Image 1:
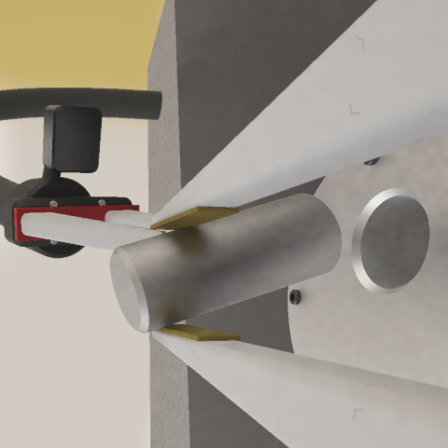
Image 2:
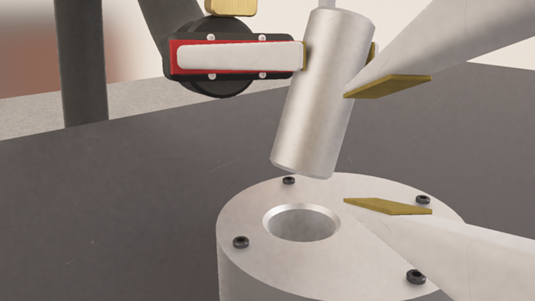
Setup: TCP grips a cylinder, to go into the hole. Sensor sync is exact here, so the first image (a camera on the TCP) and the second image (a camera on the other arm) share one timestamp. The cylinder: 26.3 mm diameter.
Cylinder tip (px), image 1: [312, 233]
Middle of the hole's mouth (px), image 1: [385, 242]
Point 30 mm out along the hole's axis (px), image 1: [291, 236]
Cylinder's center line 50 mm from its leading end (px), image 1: [166, 278]
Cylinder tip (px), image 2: [299, 171]
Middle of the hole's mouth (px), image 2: [301, 220]
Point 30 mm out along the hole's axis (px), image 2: [302, 155]
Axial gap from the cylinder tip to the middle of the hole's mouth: 2.34 cm
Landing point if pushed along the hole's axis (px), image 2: [298, 221]
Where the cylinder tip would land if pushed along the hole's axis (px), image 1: [385, 237]
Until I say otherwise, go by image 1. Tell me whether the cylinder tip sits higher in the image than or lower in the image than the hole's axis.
Higher
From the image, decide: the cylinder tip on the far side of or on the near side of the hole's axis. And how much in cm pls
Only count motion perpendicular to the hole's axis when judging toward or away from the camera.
Far side, 0.03 cm
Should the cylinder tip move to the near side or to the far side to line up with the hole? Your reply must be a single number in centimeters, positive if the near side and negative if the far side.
+0.03
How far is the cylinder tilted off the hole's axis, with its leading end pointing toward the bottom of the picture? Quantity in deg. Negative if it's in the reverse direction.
-19
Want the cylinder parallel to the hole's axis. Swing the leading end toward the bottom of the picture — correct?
Yes
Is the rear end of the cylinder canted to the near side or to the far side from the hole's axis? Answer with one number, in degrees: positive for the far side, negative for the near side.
-11
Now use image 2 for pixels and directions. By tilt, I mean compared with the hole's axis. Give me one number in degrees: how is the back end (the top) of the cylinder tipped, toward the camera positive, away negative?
-16°
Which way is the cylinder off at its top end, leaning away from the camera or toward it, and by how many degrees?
Away from the camera, 16°
